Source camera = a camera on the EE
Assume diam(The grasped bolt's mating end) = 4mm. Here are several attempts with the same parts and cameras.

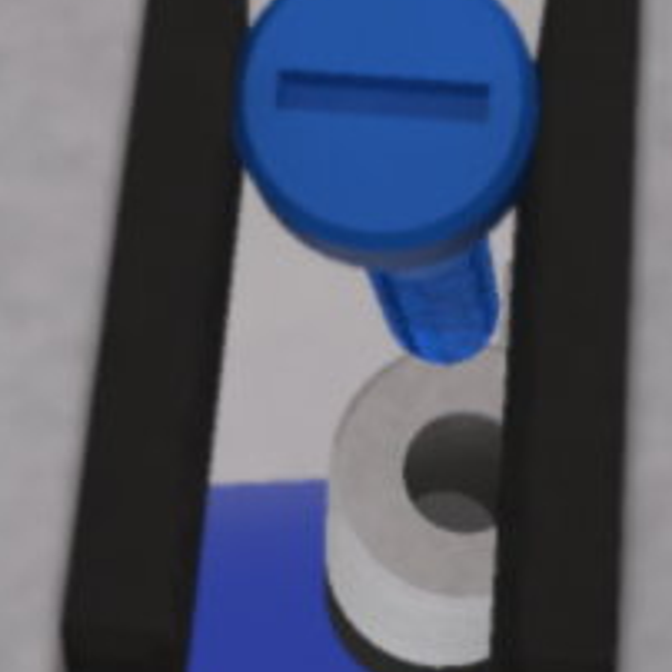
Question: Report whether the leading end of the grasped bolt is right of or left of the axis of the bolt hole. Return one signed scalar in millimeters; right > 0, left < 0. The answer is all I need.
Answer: -2

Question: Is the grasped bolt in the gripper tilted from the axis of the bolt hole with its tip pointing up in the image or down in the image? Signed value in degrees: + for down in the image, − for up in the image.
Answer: -4

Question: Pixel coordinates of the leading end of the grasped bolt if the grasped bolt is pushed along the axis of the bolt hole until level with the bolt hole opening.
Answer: (421, 425)

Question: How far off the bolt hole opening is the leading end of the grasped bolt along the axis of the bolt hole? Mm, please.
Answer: Hard to tell from nearly end-on: roughly 12 to 25 mm. A look from the side would settle it.

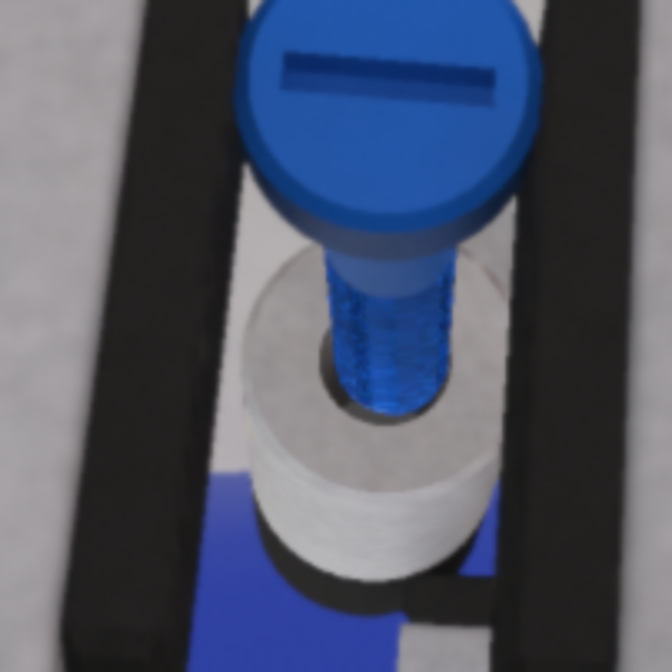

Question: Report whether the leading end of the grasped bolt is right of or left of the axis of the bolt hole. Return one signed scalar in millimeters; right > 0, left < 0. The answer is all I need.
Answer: 0

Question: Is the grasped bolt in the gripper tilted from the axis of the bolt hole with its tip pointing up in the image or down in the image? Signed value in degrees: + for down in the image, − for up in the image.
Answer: 0

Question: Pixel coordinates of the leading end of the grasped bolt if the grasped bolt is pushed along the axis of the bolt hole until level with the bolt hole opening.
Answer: (382, 434)

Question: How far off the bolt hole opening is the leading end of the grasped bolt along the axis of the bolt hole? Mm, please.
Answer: Hard to tell from nearly end-on: roughly 5 to 18 mm. A look from the side would settle it.

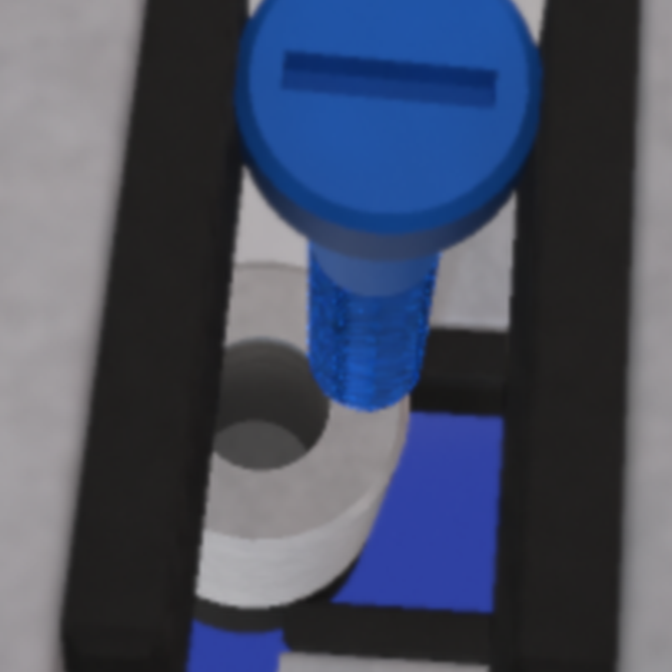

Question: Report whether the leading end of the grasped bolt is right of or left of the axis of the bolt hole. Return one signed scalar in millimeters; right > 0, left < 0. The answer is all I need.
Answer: +3

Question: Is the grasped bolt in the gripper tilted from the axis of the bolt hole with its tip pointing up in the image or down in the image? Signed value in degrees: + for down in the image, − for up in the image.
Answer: +2

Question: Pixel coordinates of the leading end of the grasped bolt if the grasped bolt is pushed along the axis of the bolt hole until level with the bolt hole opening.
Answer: (350, 413)

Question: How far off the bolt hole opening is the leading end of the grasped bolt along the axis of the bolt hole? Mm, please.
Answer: Hard to tell from nearly end-on: roughly 4 to 16 mm. A look from the side would settle it.

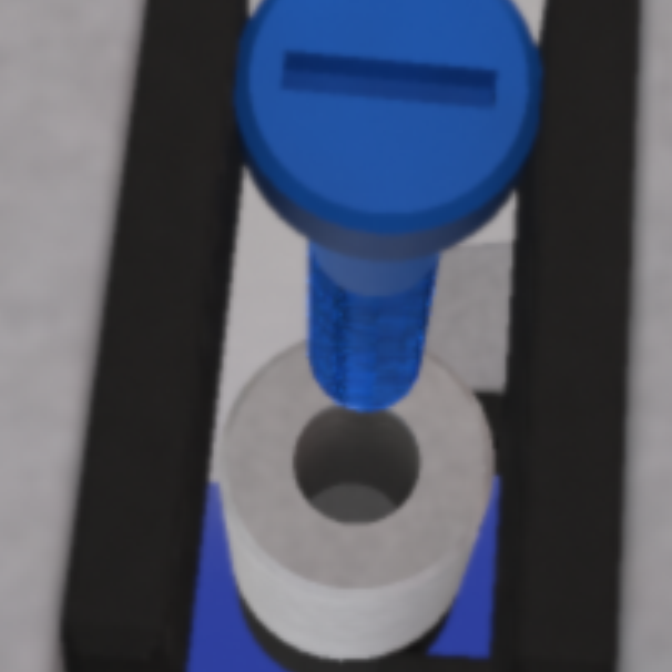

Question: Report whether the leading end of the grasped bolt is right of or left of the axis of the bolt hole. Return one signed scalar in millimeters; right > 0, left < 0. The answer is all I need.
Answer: 0

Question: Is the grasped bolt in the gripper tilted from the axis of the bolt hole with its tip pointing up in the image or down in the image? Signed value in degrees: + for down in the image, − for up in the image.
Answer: 0

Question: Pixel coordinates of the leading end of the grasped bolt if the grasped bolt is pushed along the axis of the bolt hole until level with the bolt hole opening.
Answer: (356, 461)

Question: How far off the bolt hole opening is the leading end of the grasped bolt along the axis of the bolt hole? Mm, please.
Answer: Hard to tell from nearly end-on: roughly 11 to 24 mm. A look from the side would settle it.

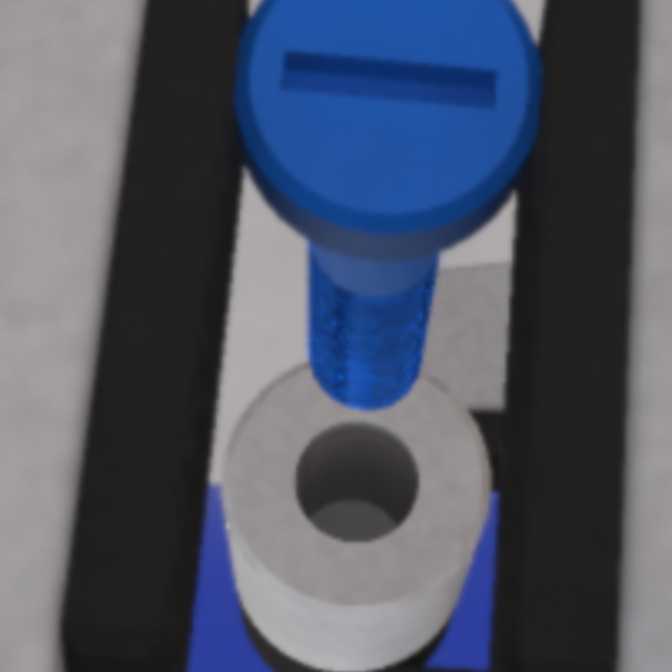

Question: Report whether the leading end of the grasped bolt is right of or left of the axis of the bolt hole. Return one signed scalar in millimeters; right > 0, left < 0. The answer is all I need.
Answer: 0

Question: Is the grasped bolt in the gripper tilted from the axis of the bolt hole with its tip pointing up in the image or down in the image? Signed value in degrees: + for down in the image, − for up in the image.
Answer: 0

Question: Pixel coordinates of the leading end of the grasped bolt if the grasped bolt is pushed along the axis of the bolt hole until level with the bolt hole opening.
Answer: (355, 475)

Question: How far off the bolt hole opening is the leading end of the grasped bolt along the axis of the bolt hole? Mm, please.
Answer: Hard to tell from nearly end-on: roughly 14 to 28 mm. A look from the side would settle it.

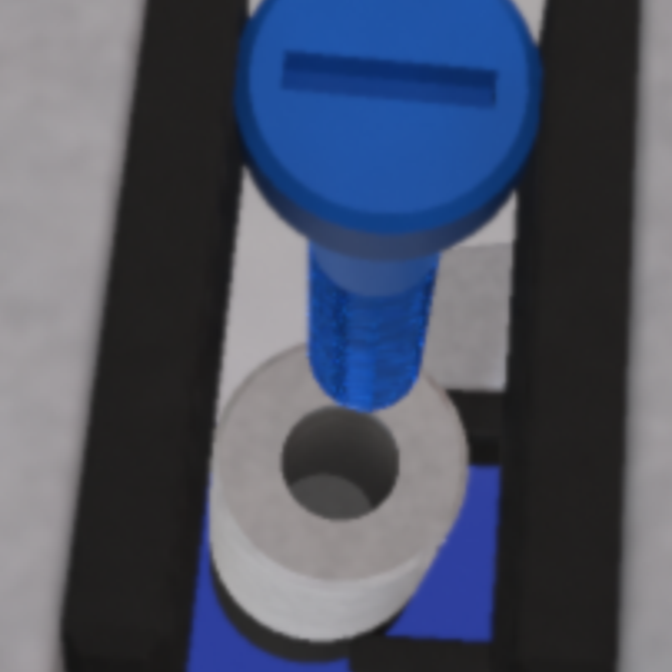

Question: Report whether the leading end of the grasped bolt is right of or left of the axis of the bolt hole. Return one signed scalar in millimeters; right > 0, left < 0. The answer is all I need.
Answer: 0

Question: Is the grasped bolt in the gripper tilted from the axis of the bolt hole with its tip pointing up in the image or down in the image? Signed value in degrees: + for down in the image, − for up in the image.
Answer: +1

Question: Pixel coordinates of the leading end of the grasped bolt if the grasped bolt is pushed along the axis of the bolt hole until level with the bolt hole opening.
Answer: (331, 485)

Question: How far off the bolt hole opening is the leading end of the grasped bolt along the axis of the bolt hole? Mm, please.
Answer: Hard to tell from nearly end-on: roughly 19 to 33 mm. A look from the side would settle it.

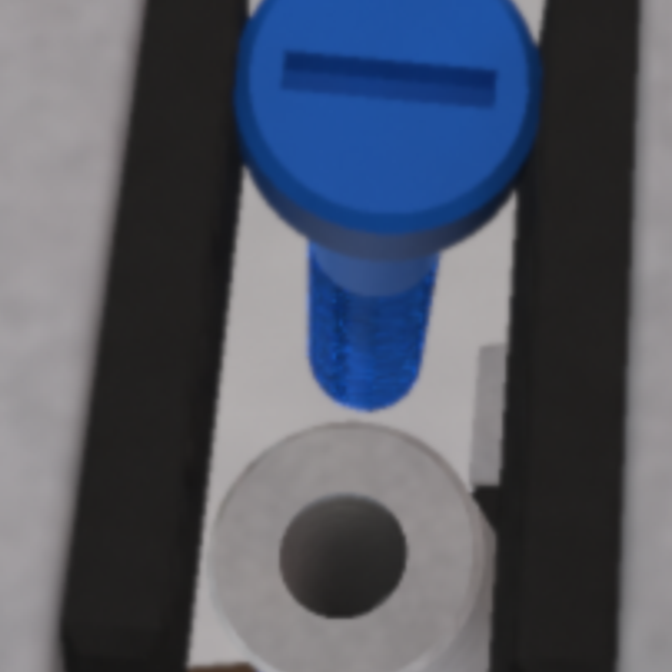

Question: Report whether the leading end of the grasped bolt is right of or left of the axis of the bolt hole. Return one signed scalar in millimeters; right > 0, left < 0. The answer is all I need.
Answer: +4

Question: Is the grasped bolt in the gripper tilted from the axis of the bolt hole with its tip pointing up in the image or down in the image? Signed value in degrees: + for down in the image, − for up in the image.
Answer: -3

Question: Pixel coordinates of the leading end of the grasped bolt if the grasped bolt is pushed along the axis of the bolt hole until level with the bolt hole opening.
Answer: (441, 476)

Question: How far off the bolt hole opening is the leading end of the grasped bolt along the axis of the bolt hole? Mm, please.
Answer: 18 mm

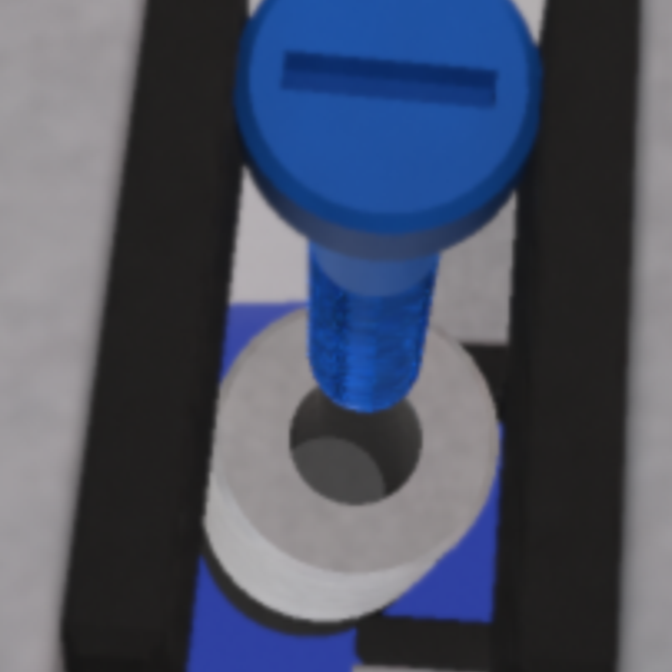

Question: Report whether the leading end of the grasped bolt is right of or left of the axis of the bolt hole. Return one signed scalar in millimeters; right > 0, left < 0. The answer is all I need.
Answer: -1

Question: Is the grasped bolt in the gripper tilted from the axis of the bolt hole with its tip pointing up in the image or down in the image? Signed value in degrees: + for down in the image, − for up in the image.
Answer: +4

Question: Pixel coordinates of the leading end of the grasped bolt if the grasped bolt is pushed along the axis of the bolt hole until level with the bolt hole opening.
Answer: (341, 412)

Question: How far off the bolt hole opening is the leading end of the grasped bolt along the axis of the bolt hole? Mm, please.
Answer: Hard to tell from nearly end-on: roughly 6 to 18 mm. A look from the side would settle it.
